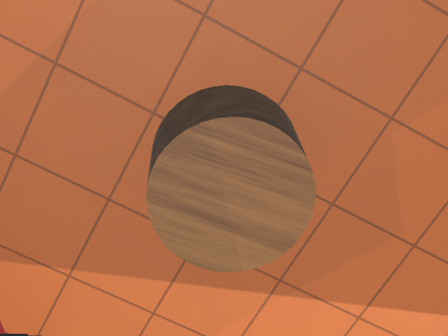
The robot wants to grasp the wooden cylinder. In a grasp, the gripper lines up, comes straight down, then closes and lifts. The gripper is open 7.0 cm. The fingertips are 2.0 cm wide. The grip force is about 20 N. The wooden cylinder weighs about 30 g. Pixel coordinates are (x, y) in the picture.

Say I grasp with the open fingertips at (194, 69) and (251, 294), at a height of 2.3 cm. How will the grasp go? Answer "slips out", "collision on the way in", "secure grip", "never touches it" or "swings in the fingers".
secure grip
